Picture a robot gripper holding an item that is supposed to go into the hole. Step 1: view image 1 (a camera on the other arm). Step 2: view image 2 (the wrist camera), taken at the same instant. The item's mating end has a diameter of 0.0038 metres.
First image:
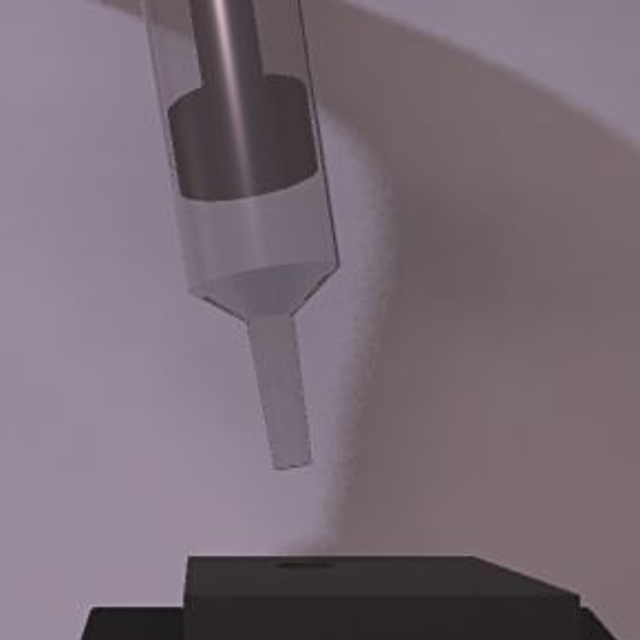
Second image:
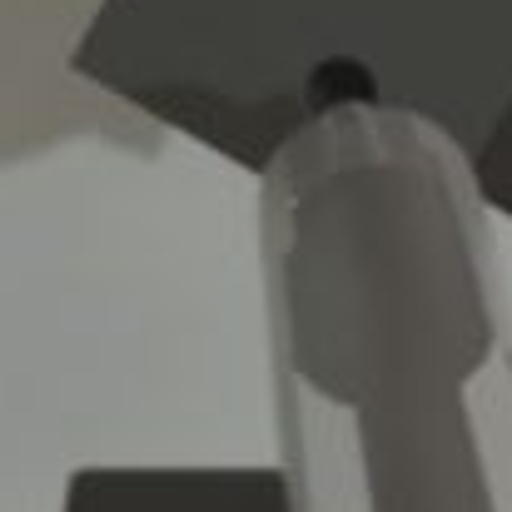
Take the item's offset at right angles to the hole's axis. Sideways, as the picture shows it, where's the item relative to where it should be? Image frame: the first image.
Too far left

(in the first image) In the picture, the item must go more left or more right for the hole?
More right

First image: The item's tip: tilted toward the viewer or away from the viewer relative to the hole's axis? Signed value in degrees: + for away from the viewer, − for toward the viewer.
1

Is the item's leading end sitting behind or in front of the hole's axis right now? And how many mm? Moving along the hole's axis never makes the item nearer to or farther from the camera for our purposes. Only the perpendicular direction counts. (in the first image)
1 mm in front

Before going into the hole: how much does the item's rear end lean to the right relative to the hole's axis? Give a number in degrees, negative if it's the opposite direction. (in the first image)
-9
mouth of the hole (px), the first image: (303, 565)
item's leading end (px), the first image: (293, 467)
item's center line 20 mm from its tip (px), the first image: (253, 210)
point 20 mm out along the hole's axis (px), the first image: (305, 311)
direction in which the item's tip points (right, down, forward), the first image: [0.16, 0.98, 0.08]
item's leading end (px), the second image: (348, 124)
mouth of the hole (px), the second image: (340, 92)
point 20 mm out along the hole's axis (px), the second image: (311, 179)
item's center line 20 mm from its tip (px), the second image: (375, 248)
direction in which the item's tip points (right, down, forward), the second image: [0.02, -0.37, 0.93]
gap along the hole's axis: 8 mm
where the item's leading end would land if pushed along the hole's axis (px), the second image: (357, 93)
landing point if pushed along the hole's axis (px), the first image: (292, 566)
